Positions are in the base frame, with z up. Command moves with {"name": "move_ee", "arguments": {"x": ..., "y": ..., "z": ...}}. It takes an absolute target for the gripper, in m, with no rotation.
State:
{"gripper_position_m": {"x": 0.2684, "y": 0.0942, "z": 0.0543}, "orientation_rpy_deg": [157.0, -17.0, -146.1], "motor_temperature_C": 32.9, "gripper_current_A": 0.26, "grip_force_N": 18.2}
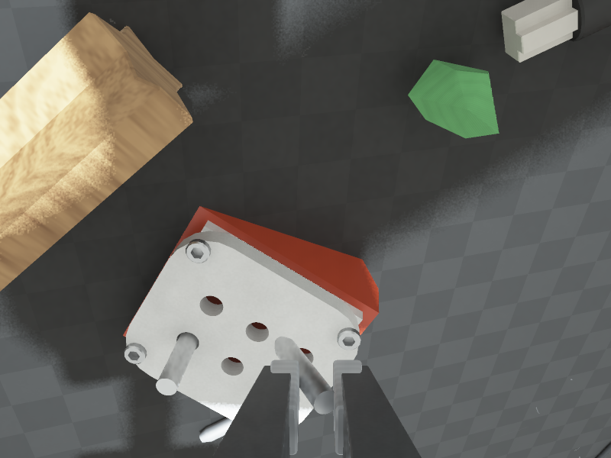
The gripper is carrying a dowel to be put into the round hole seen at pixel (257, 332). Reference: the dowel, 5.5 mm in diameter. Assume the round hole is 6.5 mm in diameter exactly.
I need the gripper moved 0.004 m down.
{"name": "move_ee", "arguments": {"x": 0.2684, "y": 0.0942, "z": 0.0503}}
